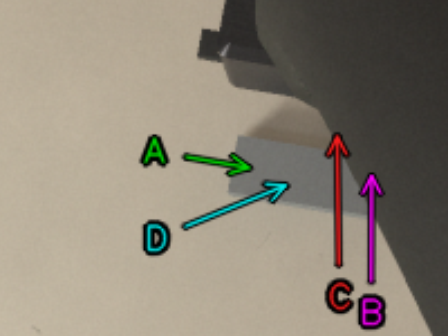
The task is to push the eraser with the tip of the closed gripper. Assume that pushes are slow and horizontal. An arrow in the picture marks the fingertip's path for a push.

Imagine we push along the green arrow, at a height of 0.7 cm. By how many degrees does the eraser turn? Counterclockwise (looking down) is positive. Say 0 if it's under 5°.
0
